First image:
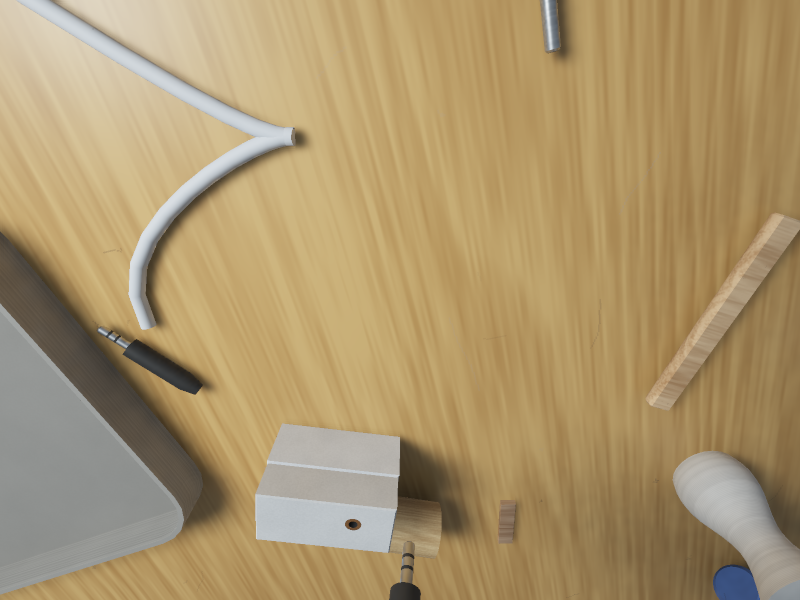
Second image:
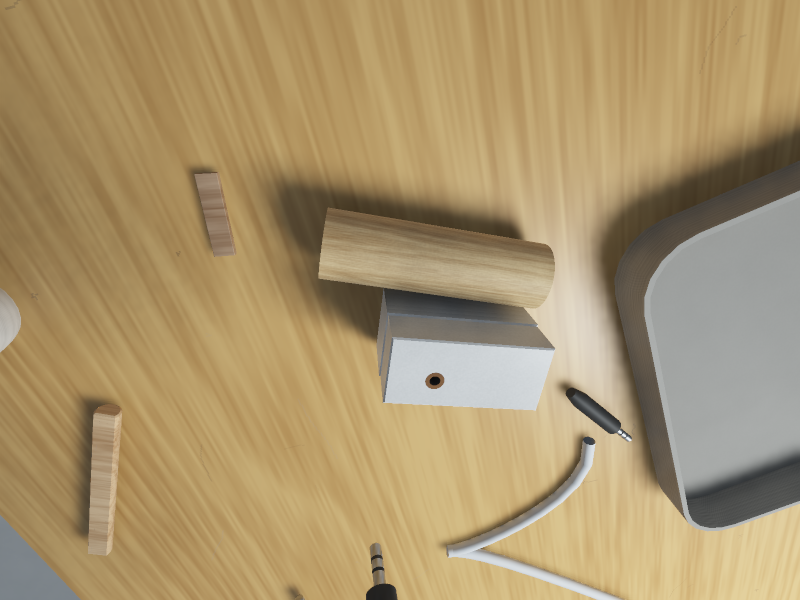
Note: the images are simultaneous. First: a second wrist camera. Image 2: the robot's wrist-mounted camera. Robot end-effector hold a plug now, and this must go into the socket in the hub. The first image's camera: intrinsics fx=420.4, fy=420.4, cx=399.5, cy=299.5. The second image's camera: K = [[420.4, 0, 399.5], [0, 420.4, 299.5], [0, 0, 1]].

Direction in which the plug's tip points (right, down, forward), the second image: [-0.17, -0.40, 0.90]
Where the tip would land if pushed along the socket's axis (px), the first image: [409, 460]
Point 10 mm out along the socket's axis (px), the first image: [349, 547]
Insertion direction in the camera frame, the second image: [-0.09, -0.41, 0.91]
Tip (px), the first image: [409, 543]
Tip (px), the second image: [375, 545]
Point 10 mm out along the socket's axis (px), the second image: [440, 399]
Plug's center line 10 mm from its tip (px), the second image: [379, 578]

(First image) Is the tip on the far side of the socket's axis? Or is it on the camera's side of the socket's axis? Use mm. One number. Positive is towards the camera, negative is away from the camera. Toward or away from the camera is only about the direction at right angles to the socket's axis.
36.3
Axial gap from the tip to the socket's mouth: 32.9 mm
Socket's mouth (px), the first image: [353, 524]
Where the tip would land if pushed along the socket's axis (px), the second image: [371, 462]
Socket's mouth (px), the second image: [434, 380]
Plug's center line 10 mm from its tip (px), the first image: [406, 577]

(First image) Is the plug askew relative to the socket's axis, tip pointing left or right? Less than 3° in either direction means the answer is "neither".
Right

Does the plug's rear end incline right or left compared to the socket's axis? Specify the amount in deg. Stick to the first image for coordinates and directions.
Left, 4°
